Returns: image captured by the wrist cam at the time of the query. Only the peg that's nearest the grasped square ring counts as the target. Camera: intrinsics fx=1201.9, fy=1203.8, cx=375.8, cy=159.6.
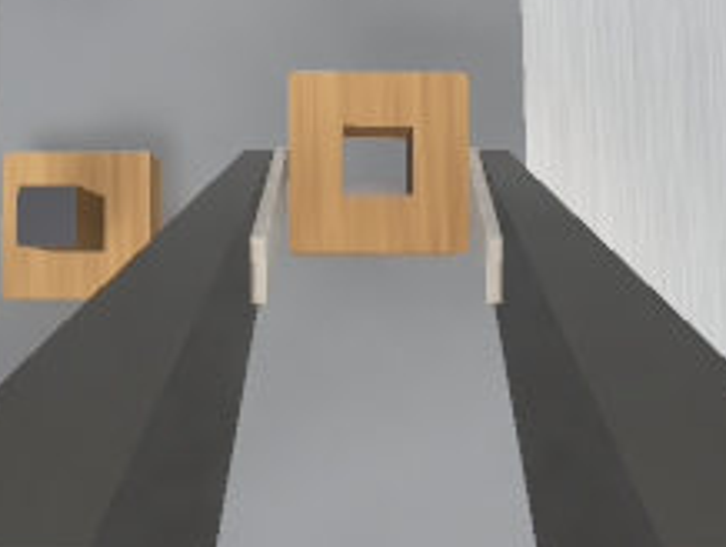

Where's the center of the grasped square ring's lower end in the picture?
(373, 169)
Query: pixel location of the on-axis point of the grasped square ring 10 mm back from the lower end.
(377, 161)
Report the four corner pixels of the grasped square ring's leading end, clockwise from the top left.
(289, 84), (457, 86), (459, 255), (287, 254)
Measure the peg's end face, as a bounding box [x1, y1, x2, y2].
[341, 180, 401, 240]
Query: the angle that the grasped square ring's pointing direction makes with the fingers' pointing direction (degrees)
25°
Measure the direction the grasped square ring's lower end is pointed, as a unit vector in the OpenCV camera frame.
[-0.06, 0.13, 0.99]
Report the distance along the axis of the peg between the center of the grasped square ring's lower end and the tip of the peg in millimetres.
Hard to tell from nearly end-on: probably 5 to 25 mm. A side view would settle it.
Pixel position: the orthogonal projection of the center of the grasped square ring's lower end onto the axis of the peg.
(373, 204)
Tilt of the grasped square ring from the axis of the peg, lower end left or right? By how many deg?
left, 2°
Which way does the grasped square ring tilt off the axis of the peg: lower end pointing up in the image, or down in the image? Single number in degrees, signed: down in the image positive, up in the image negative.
0
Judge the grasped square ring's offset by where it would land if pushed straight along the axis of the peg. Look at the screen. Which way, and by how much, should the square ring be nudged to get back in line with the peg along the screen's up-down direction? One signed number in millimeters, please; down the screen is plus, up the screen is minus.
+5 mm
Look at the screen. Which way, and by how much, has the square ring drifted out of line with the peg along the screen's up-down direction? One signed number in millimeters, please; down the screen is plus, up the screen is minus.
-5 mm
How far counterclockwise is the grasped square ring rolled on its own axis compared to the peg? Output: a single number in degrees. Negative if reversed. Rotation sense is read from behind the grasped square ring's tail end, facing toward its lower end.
-1
